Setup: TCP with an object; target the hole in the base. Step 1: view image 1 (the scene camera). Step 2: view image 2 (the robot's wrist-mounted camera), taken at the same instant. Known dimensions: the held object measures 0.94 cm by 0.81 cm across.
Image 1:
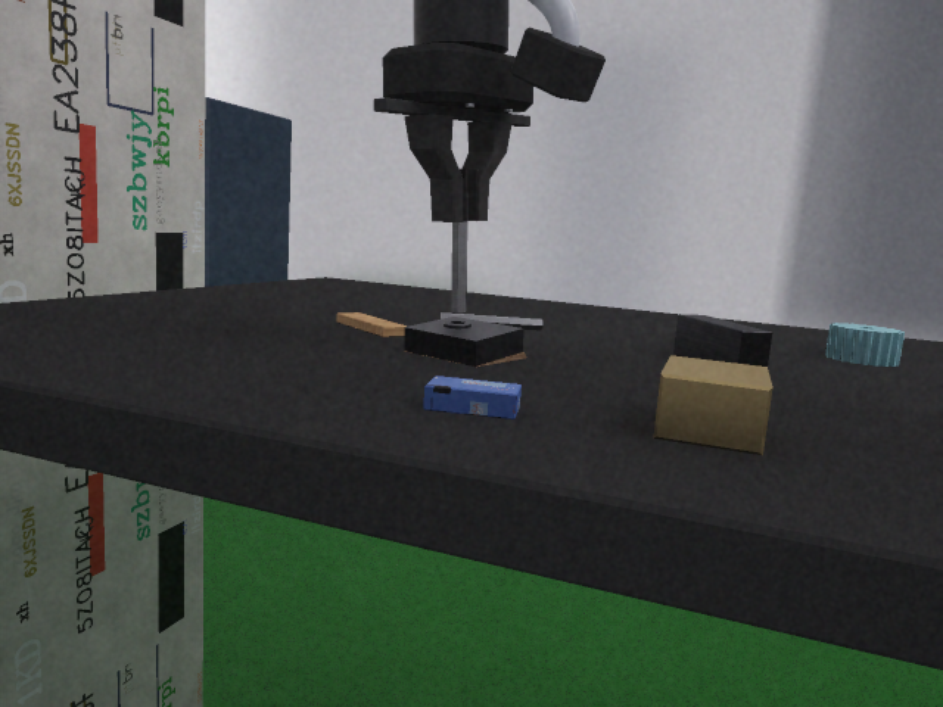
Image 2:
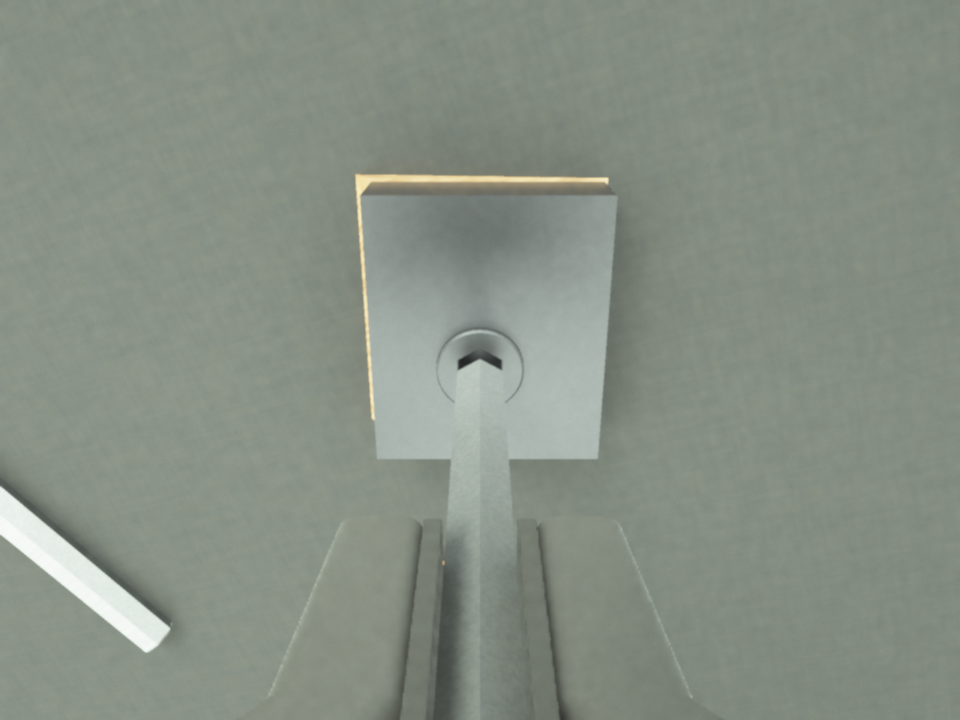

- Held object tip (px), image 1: [458, 312]
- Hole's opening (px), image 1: [457, 322]
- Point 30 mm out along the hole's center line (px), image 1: [458, 271]
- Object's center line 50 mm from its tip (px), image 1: [459, 225]
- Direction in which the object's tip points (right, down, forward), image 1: [-0.02, 0.97, 0.24]
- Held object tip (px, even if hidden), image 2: [480, 381]
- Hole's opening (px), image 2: [480, 372]
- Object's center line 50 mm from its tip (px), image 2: [480, 563]
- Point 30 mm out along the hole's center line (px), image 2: [480, 454]
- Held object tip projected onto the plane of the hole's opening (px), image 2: [480, 367]
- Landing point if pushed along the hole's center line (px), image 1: [458, 322]
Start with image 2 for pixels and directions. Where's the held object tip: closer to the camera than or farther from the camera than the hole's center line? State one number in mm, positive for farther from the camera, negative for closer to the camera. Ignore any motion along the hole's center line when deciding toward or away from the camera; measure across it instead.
-0.9
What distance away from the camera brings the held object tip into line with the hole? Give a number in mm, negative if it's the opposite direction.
0.9
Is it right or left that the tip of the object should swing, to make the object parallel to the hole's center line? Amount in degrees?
0.0°
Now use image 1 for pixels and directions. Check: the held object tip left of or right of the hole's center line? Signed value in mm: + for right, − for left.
0.7
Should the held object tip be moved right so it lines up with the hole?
No
